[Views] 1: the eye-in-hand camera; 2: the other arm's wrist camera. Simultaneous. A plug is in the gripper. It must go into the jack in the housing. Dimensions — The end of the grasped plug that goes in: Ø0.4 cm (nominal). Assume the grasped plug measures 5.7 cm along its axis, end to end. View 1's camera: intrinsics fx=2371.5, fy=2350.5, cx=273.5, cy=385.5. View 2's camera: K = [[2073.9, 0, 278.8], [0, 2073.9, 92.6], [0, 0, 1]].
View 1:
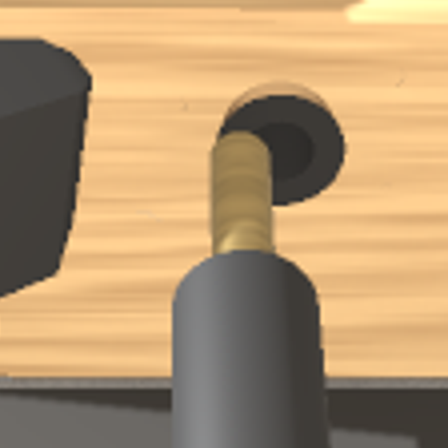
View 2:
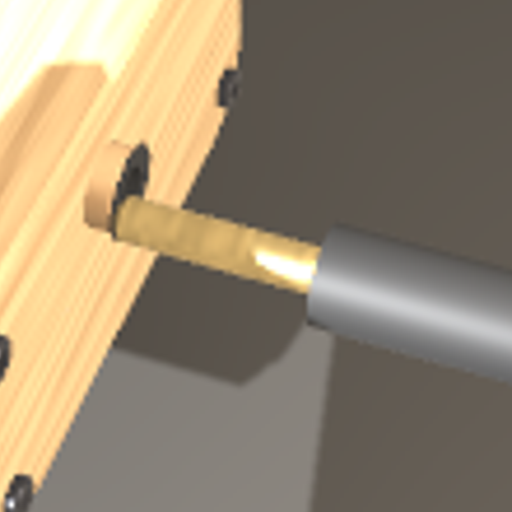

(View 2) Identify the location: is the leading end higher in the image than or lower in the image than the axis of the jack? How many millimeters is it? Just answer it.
lower, 2.2 mm
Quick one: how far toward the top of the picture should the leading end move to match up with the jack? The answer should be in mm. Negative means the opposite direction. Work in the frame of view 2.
2.2
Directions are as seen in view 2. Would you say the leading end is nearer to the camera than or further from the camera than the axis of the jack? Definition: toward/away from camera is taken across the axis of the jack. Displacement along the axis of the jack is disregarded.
nearer
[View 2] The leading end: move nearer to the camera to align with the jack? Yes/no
no
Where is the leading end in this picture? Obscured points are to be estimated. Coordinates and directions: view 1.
(239, 153)
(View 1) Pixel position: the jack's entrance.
(279, 150)
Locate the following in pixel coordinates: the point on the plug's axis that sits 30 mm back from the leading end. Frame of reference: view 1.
(250, 432)
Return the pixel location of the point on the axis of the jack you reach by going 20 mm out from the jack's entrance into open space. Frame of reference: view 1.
(291, 326)
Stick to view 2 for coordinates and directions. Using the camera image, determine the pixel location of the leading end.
(119, 216)
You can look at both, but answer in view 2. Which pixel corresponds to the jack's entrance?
(130, 192)
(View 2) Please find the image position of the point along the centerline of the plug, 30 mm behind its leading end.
(466, 313)
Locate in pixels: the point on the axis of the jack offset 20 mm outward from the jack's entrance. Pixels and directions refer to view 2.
(356, 254)
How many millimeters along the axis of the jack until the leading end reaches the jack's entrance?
0.1 mm
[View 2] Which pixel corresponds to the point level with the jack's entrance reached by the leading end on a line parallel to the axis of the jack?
(117, 216)
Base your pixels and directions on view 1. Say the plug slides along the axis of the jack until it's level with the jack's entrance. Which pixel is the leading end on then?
(239, 152)
